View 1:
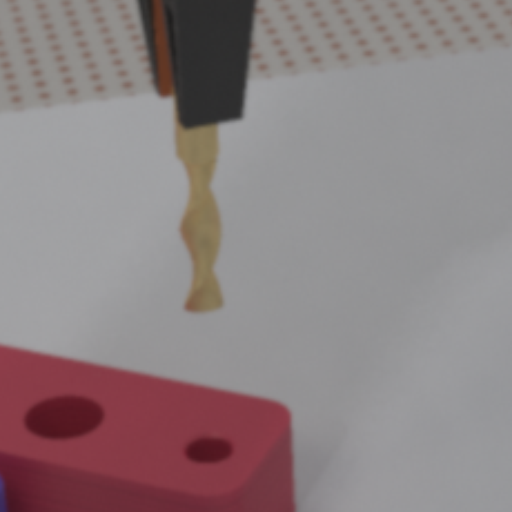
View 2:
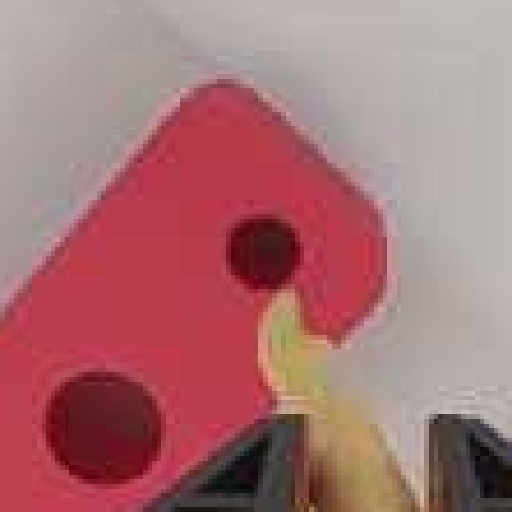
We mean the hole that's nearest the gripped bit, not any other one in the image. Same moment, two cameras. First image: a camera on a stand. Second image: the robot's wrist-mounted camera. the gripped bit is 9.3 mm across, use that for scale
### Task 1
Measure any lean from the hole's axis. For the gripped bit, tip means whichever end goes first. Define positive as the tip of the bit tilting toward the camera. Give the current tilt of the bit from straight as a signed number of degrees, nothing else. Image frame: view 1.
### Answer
-10
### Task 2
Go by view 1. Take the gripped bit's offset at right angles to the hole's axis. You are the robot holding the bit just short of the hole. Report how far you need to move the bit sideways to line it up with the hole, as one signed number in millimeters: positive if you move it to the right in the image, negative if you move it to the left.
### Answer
-1.0 mm
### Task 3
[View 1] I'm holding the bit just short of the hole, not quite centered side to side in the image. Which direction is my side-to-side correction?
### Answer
Leftward.
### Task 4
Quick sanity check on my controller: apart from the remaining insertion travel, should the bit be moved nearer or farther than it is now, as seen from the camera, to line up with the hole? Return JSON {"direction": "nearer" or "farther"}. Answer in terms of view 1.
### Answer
{"direction": "farther"}
